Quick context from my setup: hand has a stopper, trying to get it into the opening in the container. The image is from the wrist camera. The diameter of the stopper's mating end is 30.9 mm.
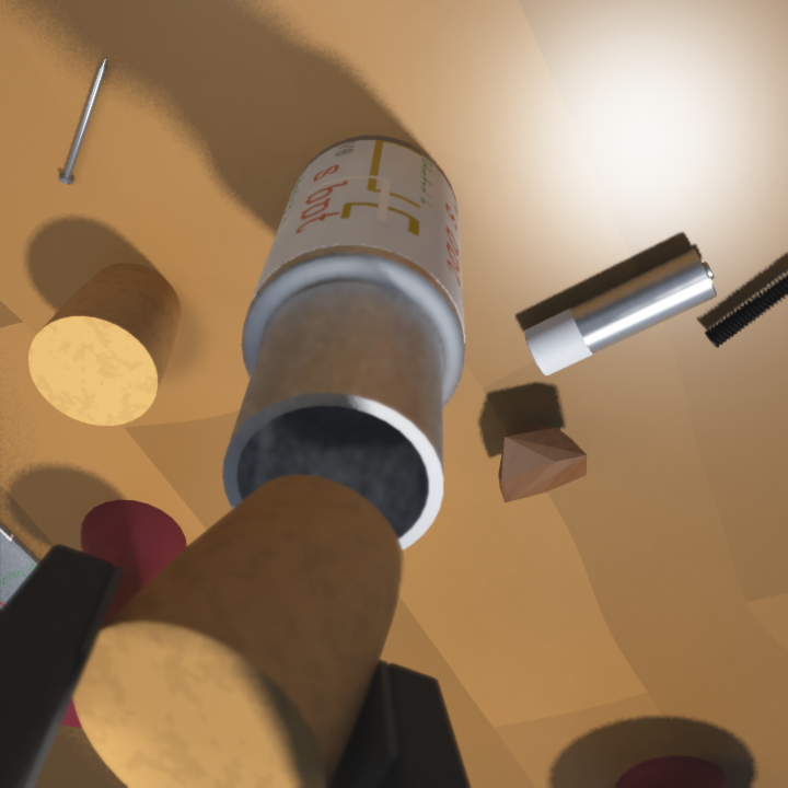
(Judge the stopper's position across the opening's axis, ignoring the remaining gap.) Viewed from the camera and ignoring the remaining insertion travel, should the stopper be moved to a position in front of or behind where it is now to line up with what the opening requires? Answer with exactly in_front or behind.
in_front

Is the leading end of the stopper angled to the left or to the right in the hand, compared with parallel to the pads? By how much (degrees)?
18 degrees right

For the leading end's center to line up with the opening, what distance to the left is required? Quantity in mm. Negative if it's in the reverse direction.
-0.3

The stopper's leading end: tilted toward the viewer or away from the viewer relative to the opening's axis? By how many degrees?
4 degrees away

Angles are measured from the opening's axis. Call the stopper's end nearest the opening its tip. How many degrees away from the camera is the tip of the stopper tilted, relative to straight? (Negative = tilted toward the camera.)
4°

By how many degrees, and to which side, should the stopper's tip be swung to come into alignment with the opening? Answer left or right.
18 degrees, left

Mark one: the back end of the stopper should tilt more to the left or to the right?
right

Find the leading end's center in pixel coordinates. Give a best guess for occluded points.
(320, 552)

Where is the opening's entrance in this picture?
(332, 485)

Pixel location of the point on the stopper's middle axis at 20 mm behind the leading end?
(259, 641)

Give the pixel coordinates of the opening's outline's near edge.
(345, 407)

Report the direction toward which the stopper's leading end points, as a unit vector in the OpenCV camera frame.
[0.33, -0.43, 0.84]

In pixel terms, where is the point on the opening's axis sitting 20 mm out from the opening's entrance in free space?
(319, 573)

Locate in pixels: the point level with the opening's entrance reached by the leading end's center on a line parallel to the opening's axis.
(330, 490)

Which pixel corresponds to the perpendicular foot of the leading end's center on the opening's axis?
(323, 547)

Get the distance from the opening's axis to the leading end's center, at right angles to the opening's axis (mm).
1.1
